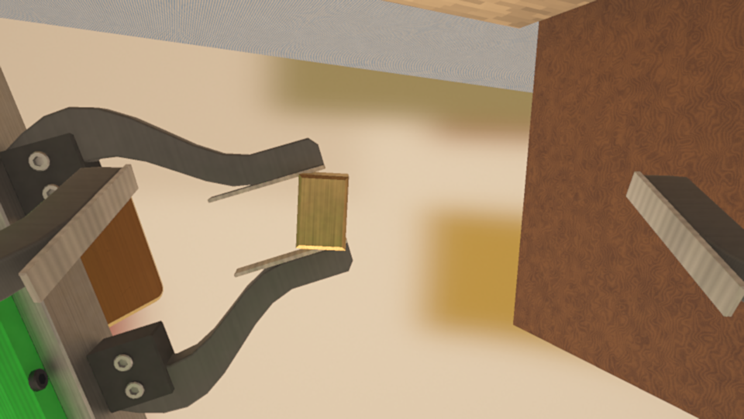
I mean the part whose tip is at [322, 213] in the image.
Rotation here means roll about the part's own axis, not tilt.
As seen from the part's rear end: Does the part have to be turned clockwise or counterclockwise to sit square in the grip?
Clockwise
